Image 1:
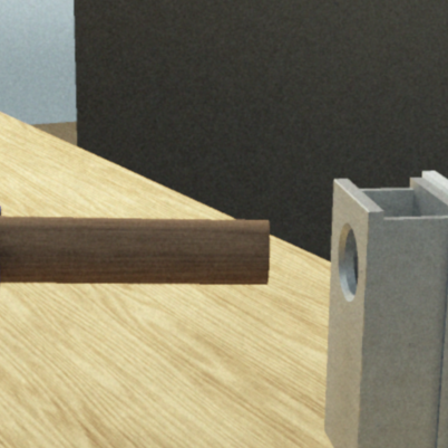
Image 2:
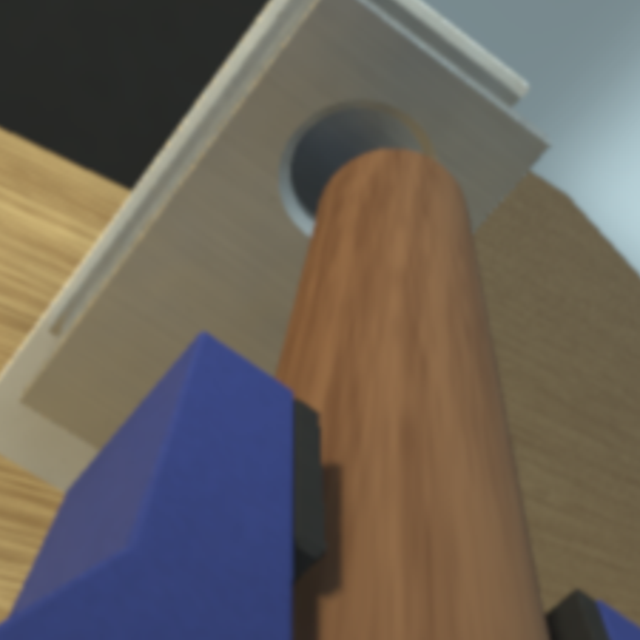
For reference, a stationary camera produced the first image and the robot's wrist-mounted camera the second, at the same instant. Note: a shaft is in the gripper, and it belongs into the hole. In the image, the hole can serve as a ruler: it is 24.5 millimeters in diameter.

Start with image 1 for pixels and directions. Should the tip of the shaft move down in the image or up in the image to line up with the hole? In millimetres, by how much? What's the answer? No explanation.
4 mm down

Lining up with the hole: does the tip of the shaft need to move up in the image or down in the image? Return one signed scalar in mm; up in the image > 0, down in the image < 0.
-4

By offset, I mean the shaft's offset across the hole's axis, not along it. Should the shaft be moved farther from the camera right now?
Yes

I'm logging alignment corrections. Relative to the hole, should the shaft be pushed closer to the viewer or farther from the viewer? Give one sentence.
It should be pushed farther from the viewer.

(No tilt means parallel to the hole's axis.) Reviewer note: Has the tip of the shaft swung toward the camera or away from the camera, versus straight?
The tip has swung 7° toward the camera.

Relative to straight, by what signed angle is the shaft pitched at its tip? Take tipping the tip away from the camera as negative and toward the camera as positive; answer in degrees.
+7°
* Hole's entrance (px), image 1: (347, 262)
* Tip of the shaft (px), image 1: (267, 252)
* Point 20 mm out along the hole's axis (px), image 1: (293, 264)
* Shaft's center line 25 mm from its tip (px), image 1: (196, 251)
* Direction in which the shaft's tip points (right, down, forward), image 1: [0.99, 0.01, 0.15]
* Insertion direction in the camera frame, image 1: [0.97, -0.03, 0.26]
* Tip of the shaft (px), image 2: (392, 222)
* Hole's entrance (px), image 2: (357, 177)
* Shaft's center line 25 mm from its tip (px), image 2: (390, 278)
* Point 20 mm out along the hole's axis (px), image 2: (364, 219)
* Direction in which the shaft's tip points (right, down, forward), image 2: [0.15, -0.36, 0.92]
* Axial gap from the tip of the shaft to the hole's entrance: 30 mm
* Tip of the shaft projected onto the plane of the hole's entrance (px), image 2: (378, 158)
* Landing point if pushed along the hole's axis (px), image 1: (349, 249)

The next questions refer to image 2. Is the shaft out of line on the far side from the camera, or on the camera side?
On the camera side, 3 mm.

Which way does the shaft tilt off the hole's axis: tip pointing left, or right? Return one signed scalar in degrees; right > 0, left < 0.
4

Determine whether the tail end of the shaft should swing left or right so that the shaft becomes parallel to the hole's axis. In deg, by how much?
4° right
